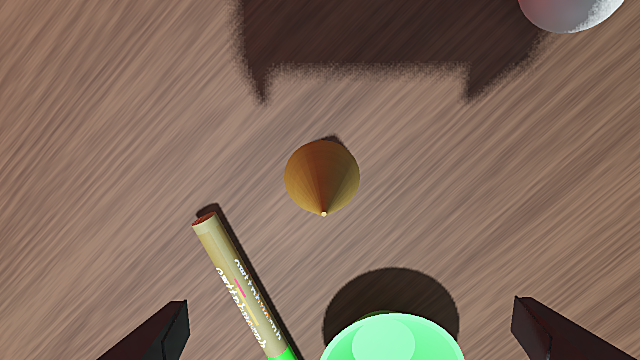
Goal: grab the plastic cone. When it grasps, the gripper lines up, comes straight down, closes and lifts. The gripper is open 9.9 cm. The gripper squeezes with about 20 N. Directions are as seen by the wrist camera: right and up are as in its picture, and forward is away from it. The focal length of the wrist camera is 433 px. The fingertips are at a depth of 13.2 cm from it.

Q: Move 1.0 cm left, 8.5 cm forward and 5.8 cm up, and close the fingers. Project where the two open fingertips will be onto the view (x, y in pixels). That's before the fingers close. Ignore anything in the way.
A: (220, 146) and (417, 145)

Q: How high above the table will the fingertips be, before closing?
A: 3.8 cm

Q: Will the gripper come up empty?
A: Yes.
